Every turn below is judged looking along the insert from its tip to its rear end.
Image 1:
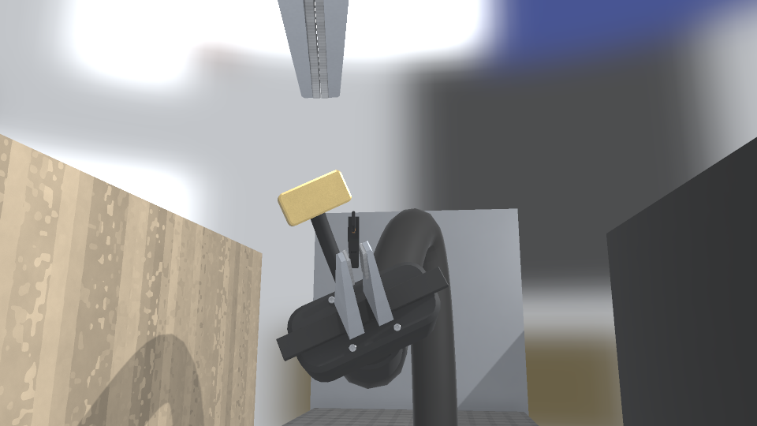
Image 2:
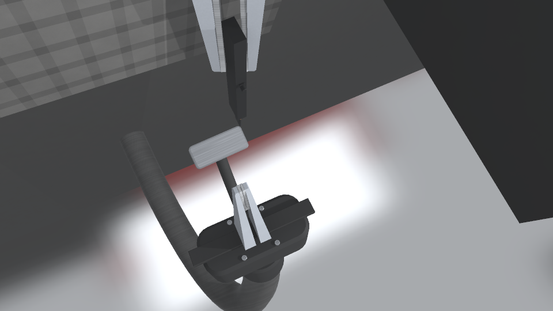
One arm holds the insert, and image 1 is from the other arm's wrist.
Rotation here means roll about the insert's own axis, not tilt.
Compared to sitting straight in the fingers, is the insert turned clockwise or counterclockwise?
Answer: clockwise
